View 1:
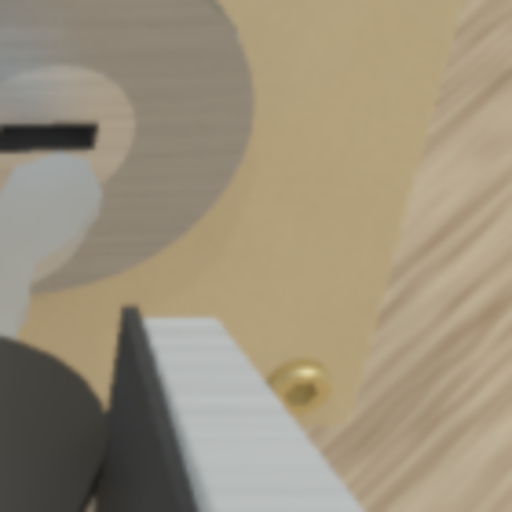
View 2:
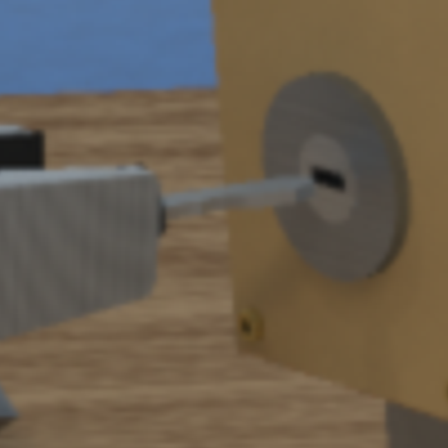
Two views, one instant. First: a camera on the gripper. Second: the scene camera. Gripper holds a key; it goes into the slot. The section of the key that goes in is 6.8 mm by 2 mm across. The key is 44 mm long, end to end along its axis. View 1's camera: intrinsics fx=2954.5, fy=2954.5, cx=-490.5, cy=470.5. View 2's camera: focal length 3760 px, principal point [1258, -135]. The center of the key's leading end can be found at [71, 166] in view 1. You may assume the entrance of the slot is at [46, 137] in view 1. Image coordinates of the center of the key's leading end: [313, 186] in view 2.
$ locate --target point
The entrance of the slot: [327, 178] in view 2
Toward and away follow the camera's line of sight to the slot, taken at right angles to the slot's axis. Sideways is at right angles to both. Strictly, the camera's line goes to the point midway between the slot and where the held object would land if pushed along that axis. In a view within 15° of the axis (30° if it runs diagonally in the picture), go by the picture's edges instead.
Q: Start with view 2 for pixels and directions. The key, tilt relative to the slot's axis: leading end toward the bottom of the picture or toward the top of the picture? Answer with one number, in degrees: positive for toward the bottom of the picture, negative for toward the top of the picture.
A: 8
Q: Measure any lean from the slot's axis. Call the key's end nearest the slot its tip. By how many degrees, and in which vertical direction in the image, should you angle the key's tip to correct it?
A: 8° up
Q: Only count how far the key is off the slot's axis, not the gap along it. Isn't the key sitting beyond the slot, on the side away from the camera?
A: No
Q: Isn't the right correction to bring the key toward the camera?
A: No
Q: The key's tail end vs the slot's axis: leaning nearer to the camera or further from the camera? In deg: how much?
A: further, 28 degrees
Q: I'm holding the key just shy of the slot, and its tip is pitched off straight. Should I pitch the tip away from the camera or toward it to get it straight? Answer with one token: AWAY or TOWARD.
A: AWAY
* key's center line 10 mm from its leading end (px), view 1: [27, 249]
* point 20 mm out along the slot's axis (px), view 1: [99, 317]
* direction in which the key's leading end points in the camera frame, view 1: [0.43, -0.65, 0.63]
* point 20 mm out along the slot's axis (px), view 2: [210, 213]
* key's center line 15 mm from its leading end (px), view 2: [205, 203]
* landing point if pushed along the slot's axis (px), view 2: [333, 180]
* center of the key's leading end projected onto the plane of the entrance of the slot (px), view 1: [63, 137]
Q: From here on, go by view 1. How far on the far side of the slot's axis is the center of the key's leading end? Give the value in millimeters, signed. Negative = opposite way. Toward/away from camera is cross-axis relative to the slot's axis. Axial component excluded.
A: 0.5
